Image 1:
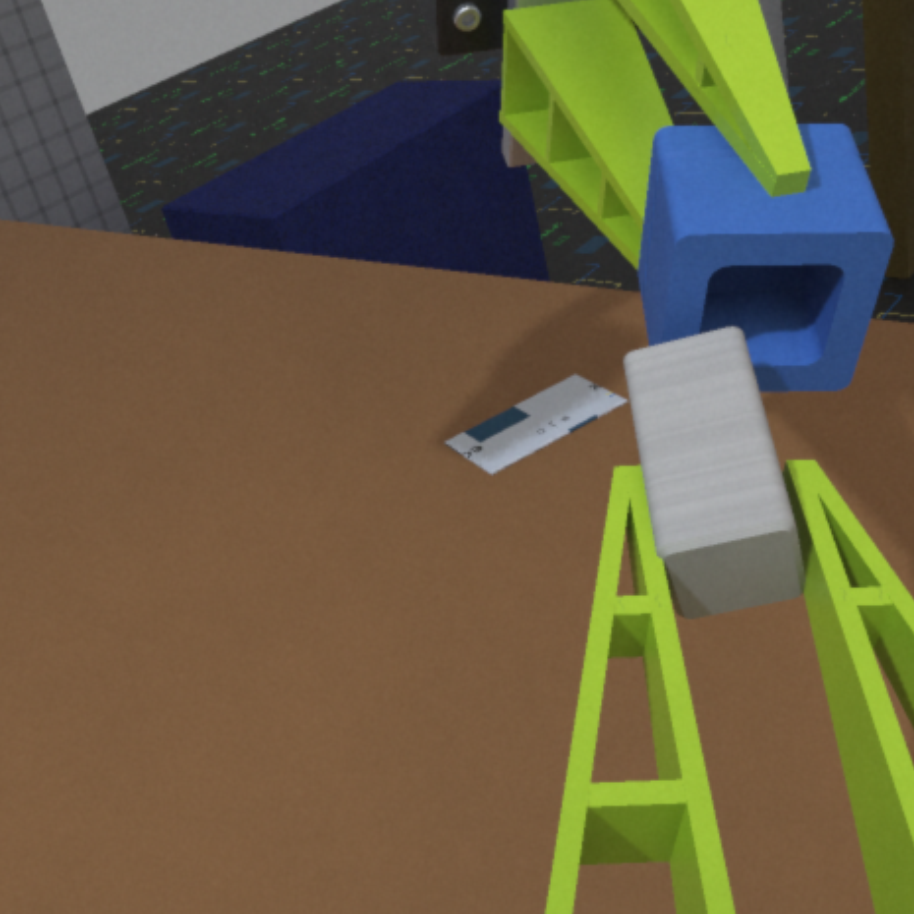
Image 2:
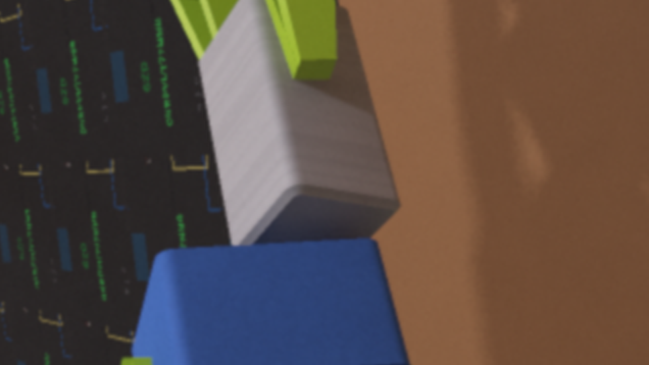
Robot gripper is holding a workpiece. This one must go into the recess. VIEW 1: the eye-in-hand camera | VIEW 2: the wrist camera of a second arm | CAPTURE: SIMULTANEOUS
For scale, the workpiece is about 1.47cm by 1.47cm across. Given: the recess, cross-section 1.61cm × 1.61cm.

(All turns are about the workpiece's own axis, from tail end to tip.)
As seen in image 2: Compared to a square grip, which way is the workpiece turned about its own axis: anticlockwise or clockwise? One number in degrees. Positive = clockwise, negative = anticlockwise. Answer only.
+17.0
